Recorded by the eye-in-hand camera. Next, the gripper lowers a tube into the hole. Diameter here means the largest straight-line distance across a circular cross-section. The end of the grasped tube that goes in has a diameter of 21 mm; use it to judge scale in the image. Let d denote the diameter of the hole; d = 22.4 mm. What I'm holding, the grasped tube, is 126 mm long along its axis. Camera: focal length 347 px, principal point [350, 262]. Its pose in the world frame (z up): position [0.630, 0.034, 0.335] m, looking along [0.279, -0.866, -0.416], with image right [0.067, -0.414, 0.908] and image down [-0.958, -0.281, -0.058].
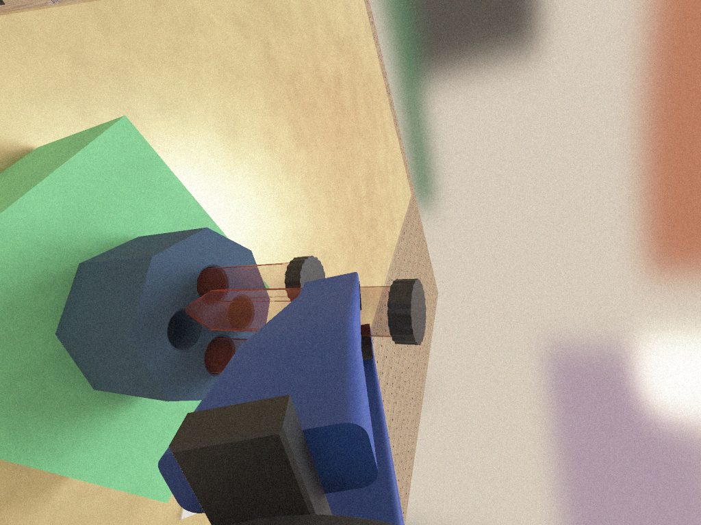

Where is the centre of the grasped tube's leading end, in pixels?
[189, 309]

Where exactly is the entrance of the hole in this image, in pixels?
[187, 329]

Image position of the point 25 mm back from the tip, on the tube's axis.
[224, 309]

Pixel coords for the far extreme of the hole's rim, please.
[203, 328]

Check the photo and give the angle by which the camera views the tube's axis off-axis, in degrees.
41°

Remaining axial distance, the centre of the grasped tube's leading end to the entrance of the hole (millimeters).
3 mm

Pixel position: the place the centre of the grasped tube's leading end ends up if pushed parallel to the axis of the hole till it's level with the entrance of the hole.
[185, 309]

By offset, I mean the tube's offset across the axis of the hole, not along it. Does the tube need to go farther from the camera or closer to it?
Farther from the camera, by 2 mm.

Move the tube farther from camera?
Yes

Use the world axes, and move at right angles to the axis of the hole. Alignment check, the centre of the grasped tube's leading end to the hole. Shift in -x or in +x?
-x

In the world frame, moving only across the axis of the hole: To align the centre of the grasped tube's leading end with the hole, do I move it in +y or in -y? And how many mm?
-y, 4 mm

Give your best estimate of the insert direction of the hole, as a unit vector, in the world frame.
[0.00, 0.00, -1.00]

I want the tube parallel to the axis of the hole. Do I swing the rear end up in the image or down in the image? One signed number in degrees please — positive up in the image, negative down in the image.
0

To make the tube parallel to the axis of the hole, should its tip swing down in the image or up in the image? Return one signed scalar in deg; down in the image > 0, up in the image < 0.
0

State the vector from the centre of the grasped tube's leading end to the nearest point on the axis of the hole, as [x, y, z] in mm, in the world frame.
[-10.2, -3.8, 0.0]

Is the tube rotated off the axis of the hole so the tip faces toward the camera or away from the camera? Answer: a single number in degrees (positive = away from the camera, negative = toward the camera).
-1
